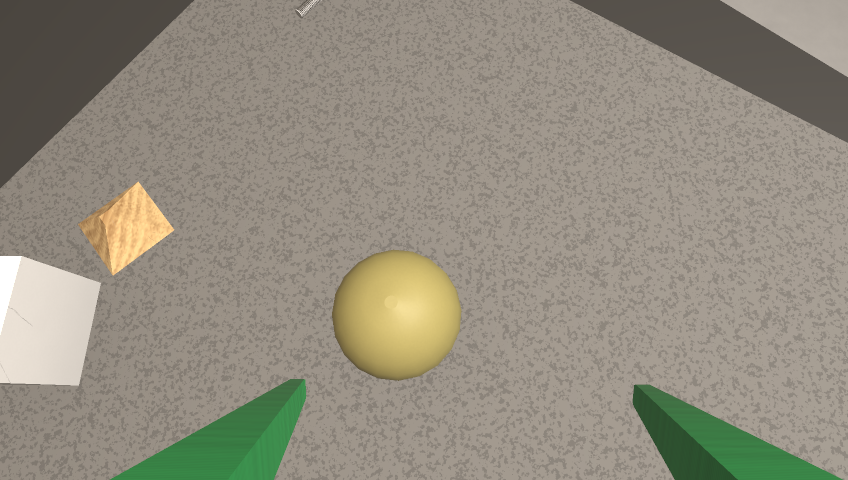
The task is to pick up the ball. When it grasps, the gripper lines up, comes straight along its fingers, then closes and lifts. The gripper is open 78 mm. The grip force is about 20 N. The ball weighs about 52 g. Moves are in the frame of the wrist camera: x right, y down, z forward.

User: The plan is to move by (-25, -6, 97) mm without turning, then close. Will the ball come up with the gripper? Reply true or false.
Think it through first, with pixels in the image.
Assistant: Open fingertips: (302, 308) and (481, 310)
Their height above the table: 26 mm
Way in: clear.
The fingers overlap it by 30 mm from their tips.
Width at the pads: 54 mm
Once gripped, the pads press on it head-on.
Weight: about 52 g
Center of mass: (396, 314)
The pads can hold that.
Answer: true

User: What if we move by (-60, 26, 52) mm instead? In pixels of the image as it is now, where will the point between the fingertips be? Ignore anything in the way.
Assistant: (280, 418)

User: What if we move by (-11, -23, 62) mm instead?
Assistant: (422, 274)

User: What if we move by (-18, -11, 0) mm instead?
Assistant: (390, 343)

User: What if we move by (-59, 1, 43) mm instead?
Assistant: (275, 353)

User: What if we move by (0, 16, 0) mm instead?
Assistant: (467, 457)

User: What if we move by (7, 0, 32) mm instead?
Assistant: (480, 358)

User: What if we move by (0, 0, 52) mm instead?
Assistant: (454, 344)
